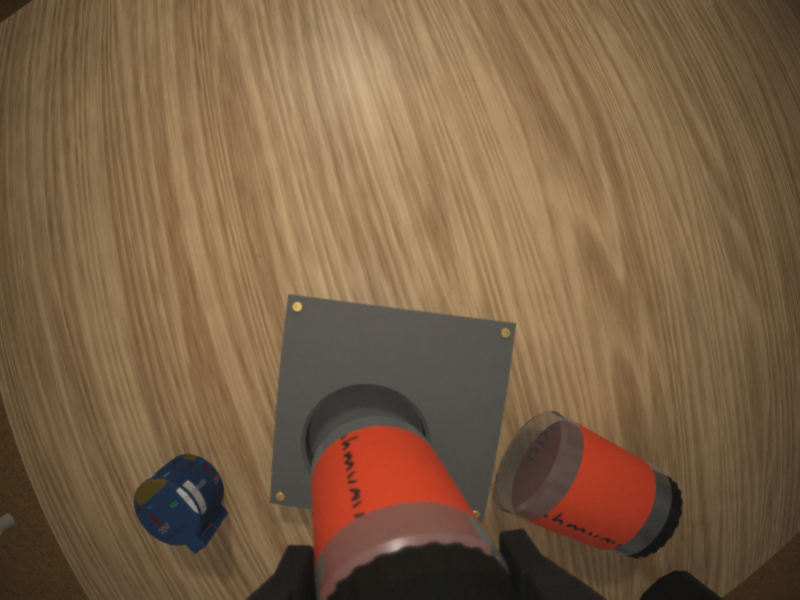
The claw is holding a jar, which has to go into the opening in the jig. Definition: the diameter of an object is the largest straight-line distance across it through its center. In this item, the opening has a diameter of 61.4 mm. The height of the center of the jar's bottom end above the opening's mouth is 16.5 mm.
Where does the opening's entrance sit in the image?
[365, 447]
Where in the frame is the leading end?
[373, 470]
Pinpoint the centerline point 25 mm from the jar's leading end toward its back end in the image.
[382, 499]
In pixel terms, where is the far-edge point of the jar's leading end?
[373, 516]
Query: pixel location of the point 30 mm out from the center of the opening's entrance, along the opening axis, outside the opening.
[365, 469]
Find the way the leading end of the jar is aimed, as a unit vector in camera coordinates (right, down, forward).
[-0.20, -0.11, 0.97]
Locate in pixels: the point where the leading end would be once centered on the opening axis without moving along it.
[365, 458]
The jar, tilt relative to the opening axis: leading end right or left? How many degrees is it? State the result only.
7 degrees left
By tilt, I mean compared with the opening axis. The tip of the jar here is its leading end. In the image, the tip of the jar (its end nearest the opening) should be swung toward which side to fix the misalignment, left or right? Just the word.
right
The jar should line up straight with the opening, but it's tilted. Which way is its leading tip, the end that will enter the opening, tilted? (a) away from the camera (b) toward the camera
b
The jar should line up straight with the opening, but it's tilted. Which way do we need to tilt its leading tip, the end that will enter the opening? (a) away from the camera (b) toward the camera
a
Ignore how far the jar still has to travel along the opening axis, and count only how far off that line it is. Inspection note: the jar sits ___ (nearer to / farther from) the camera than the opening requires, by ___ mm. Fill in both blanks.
Farther from, 6 mm
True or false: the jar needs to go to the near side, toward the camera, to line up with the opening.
True
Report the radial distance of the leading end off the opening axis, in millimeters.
7
